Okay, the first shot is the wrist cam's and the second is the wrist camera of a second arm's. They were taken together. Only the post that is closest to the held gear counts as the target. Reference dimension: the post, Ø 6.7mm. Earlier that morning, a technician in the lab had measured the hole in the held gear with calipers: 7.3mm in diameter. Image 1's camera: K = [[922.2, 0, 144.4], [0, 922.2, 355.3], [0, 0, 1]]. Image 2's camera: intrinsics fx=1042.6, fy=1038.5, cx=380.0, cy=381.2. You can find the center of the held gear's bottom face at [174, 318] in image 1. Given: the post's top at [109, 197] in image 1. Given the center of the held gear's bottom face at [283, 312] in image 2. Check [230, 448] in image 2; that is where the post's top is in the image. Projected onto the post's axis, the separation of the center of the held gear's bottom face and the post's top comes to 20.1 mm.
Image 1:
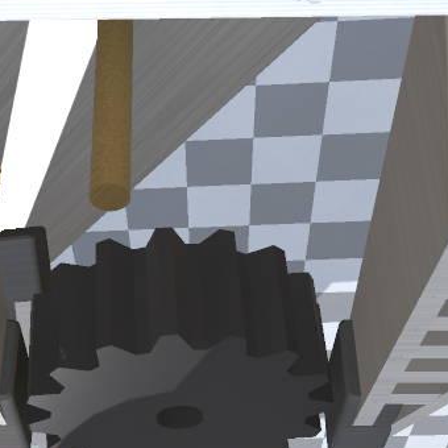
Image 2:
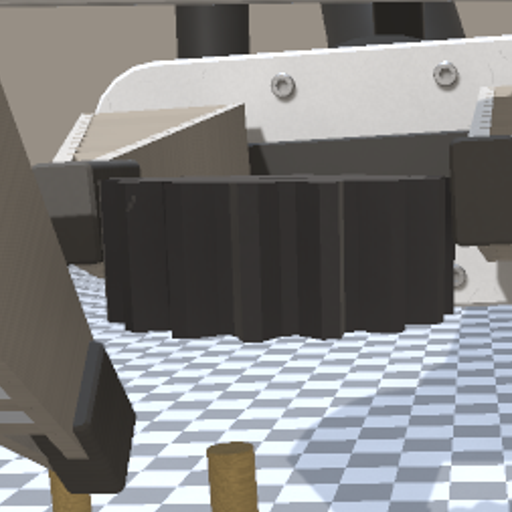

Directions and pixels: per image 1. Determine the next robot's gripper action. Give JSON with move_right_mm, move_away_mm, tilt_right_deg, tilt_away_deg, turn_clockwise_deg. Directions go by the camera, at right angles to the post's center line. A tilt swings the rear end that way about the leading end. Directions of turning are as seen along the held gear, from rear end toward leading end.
{"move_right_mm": -10.4, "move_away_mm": -5.2, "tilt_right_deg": -2, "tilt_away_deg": 0, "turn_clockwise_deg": 0}
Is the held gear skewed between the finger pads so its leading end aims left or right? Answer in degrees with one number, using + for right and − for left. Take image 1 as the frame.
-3
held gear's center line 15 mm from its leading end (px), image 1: [179, 403]
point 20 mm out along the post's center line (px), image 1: [106, 298]
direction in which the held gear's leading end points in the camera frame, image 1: [-0.03, -0.85, 0.52]
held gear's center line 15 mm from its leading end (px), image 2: [280, 196]
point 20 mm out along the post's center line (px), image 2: [219, 308]
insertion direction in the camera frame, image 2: [0.04, 0.98, 0.21]
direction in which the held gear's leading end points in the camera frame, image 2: [0.01, 0.98, 0.21]
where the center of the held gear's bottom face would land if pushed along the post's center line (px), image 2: [292, 458]
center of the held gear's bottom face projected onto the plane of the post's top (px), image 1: [172, 218]
